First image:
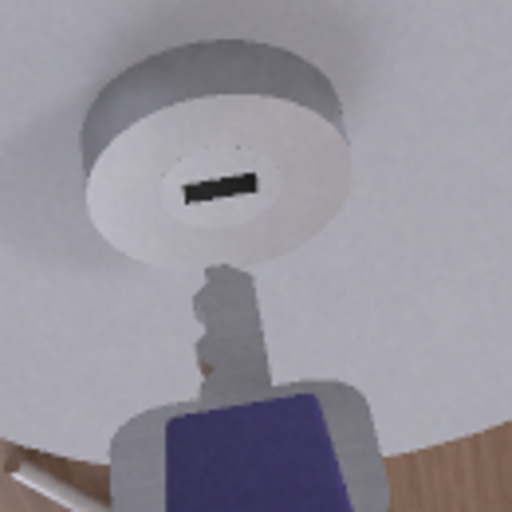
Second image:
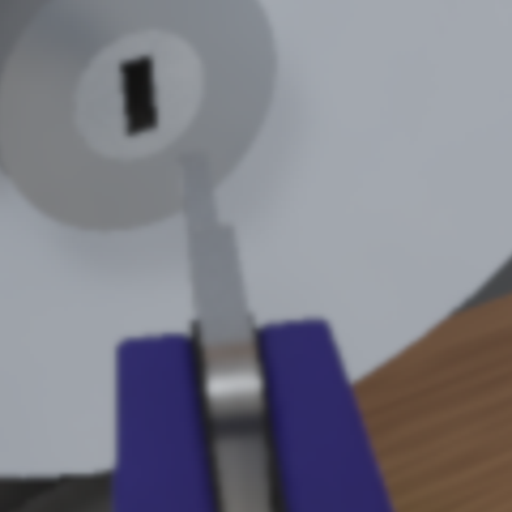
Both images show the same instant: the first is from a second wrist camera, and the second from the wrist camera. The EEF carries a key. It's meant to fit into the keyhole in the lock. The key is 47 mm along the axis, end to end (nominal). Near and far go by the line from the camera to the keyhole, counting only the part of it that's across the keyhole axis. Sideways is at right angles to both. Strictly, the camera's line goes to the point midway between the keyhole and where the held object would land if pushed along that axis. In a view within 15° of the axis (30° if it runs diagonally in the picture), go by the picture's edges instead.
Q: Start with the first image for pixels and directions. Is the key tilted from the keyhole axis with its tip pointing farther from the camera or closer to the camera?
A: Farther

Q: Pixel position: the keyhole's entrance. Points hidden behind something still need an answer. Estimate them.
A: [220, 187]

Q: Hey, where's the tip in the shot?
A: [217, 276]

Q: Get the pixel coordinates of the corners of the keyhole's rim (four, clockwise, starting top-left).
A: [181, 184], [256, 171], [259, 191], [185, 204]

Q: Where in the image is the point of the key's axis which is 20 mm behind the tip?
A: [233, 385]

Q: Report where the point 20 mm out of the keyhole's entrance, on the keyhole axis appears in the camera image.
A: [245, 337]

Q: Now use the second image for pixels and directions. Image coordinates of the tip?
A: [193, 169]

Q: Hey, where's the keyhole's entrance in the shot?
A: [139, 95]

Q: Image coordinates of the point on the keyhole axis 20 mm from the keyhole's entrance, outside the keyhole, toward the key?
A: [233, 194]

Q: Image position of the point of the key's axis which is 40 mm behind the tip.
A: [235, 449]

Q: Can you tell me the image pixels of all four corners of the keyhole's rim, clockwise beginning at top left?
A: [119, 62], [151, 53], [158, 127], [126, 137]

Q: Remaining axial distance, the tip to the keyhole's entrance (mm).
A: 11.8 mm

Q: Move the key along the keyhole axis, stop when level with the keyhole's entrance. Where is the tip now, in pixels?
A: [139, 112]

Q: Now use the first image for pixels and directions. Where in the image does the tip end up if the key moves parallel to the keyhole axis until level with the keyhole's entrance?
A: [203, 190]

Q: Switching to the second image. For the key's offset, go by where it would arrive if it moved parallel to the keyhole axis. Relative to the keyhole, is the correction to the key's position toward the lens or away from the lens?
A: Toward the lens

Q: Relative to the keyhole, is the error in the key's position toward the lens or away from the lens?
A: Away from the lens
